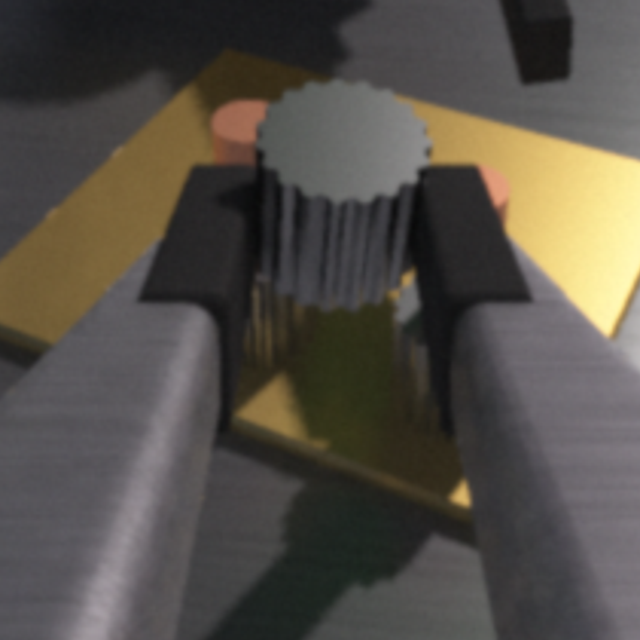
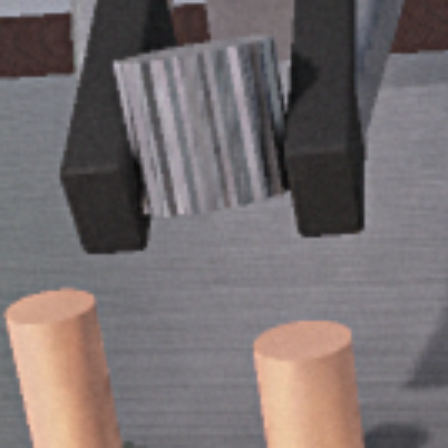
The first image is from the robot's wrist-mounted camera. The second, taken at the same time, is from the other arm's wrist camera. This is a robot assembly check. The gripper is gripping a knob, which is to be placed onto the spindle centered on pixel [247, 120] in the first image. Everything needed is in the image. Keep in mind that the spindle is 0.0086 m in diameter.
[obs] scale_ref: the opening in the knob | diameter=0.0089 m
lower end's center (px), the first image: x=333, y=247
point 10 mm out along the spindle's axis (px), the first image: x=244, y=48
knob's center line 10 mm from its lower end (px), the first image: x=340, y=176
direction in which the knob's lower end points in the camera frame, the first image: [-0.06, 0.69, 0.72]
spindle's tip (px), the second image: x=302, y=340
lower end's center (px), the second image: x=220, y=197
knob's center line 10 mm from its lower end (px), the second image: x=202, y=99
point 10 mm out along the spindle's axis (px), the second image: x=288, y=231
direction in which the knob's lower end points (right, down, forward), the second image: [0.16, 0.94, 0.31]
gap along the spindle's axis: 0.0044 m
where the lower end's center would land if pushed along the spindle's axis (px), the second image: x=226, y=238
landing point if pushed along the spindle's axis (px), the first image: x=333, y=280
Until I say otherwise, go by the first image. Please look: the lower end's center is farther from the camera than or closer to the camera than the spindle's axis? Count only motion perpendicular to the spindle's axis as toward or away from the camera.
closer
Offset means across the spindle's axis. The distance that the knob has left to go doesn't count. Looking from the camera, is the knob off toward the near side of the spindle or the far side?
Near side
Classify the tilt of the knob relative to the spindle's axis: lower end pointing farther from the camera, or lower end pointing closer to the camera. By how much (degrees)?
farther, 8°
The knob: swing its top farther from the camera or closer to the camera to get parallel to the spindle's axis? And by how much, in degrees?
farther, 8°
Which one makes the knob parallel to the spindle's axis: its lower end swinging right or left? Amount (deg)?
right, 3°
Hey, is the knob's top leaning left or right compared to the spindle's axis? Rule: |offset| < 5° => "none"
none
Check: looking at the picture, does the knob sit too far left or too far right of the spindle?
Too far right
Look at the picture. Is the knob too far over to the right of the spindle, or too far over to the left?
right
